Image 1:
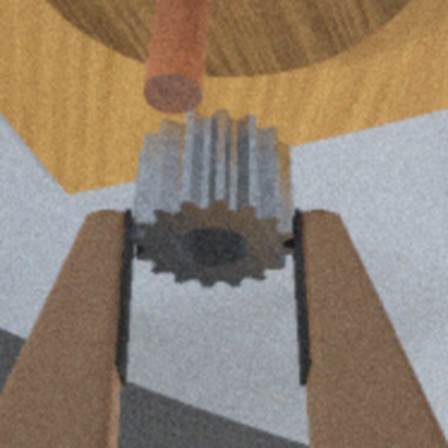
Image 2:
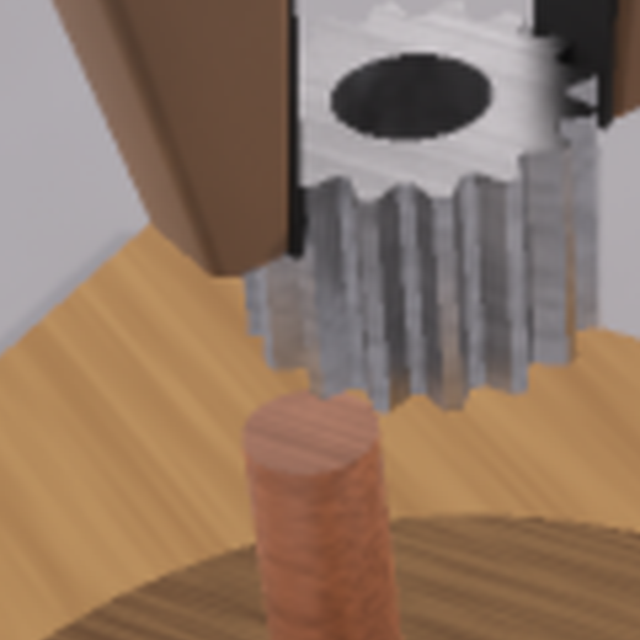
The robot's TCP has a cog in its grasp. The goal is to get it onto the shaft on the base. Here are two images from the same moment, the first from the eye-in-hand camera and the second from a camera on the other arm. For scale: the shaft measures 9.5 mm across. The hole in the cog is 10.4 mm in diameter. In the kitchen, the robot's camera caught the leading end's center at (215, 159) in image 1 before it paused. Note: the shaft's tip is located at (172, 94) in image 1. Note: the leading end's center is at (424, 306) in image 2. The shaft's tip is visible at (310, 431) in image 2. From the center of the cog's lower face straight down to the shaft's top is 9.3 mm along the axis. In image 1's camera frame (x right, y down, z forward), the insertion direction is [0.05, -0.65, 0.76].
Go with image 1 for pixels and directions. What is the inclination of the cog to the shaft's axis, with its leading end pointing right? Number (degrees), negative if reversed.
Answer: -1

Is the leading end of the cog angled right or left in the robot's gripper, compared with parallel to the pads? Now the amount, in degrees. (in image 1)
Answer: 2 deg right

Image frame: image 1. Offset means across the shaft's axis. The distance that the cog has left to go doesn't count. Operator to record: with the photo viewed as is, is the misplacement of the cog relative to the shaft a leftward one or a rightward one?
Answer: Rightward

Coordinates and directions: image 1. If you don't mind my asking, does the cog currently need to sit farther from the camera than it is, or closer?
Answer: closer

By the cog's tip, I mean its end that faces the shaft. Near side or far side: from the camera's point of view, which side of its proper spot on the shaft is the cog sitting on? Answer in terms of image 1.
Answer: Far side
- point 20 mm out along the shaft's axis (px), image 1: (161, 195)
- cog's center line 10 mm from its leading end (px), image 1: (213, 212)
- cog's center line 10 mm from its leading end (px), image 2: (416, 179)
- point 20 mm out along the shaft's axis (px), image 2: (280, 185)
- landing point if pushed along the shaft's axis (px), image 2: (434, 417)
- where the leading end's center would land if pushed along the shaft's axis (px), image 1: (218, 114)
